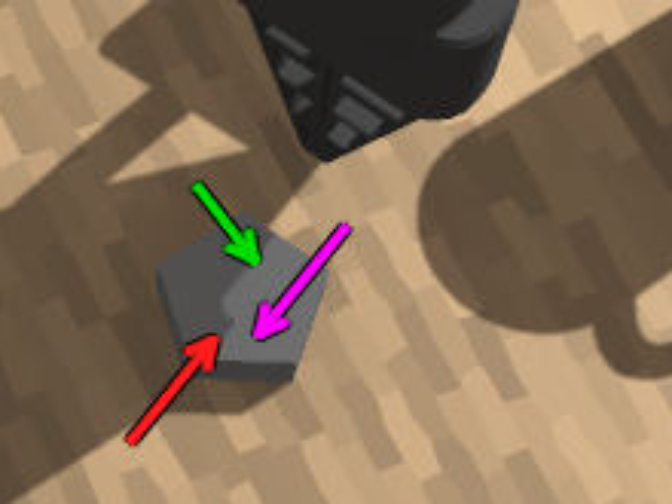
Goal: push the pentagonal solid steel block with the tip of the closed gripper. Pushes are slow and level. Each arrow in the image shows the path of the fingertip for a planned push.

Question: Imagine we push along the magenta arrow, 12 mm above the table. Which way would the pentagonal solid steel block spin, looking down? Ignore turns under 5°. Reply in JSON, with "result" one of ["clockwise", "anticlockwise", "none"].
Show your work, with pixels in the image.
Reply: The push goes from (344, 228) to (259, 333).
In the image, it goes mostly down.
The center of mass is at (241, 303). Projected to the push's height, it's at (242, 298).
The push's line passes right of the center of mass.
Pushing down, right of the center of mass, turns it clockwise.
Answer: {"result": "clockwise"}
